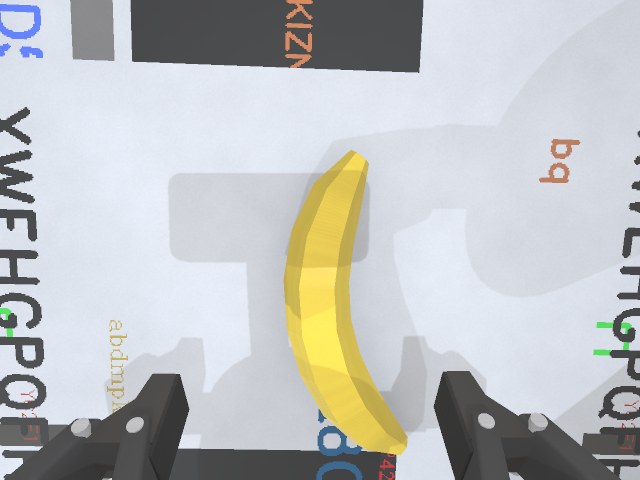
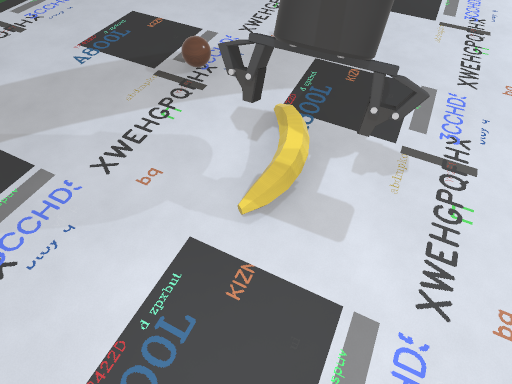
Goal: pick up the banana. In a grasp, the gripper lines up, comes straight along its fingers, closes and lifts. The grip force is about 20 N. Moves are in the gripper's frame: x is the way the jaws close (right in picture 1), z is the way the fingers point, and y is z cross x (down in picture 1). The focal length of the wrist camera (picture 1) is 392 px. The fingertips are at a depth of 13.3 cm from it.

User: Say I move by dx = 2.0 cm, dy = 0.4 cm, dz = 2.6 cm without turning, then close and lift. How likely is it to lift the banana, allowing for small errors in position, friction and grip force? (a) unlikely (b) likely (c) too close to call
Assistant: c

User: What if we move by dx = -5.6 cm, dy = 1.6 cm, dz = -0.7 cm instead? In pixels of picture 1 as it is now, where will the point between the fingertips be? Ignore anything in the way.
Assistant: [150, 439]

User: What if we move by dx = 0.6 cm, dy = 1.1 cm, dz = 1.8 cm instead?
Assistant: [328, 367]
